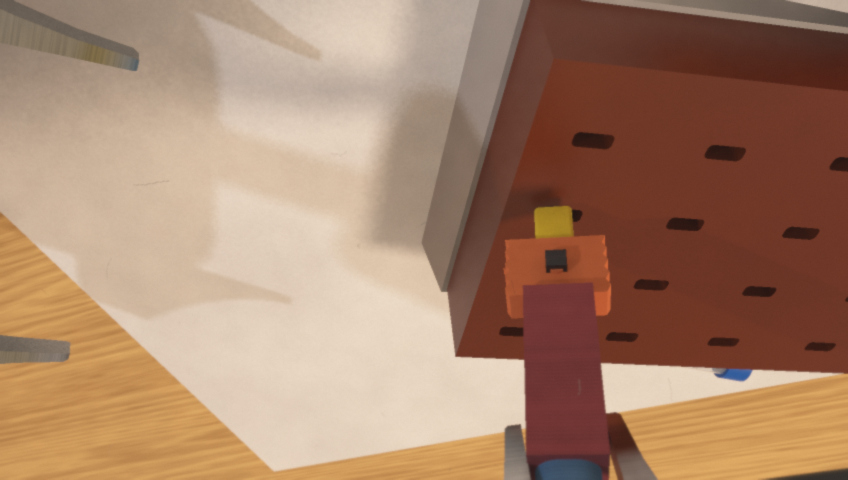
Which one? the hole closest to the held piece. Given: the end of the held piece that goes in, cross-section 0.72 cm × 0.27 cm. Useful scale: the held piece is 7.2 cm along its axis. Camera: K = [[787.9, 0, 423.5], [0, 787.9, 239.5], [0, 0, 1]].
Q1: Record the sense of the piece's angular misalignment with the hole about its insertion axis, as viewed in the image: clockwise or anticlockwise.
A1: anticlockwise

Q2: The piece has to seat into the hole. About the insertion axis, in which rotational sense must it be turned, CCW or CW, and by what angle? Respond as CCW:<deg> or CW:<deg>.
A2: CW:18

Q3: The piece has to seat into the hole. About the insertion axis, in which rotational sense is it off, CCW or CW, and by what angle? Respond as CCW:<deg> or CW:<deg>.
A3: CCW:18

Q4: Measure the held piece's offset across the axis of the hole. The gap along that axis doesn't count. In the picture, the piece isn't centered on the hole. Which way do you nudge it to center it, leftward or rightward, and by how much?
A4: Rightward, 2 mm

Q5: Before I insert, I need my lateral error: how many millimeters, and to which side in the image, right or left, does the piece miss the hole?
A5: 2 mm, left

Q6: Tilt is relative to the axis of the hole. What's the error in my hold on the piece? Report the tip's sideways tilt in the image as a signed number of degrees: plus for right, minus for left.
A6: 8°

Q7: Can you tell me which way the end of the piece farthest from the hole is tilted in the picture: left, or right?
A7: Left

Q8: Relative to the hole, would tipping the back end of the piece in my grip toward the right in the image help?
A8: Yes

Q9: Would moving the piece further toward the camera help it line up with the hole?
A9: No

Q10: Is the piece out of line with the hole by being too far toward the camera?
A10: Yes

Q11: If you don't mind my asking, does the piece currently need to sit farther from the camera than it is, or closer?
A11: farther
